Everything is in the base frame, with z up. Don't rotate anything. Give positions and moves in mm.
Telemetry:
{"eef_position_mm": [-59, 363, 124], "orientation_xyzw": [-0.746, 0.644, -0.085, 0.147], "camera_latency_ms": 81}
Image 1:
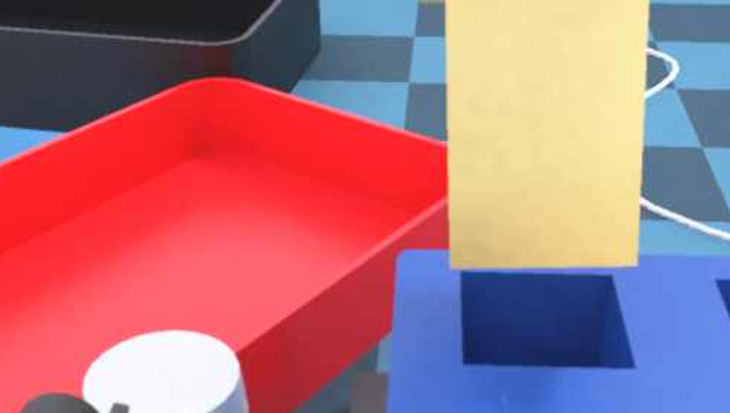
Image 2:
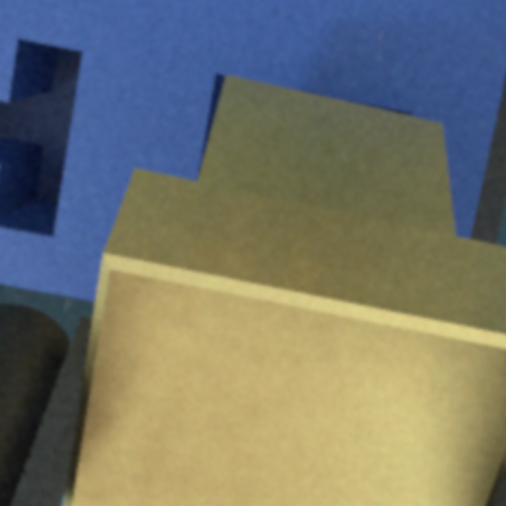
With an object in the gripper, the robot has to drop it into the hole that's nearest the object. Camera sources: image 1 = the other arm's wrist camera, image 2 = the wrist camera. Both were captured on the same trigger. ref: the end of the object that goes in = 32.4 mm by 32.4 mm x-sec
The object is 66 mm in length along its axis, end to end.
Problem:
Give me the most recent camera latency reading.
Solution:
81 ms

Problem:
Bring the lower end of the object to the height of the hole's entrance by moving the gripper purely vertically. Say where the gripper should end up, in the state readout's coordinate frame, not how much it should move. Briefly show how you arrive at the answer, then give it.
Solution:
Now at [-59, 363, 124]
Move by [0, 0, -18]
x: -59 + 0 = -59
y: 363 + 0 = 363
z: 124 - 18 = 106
Answer: [-59, 363, 106]
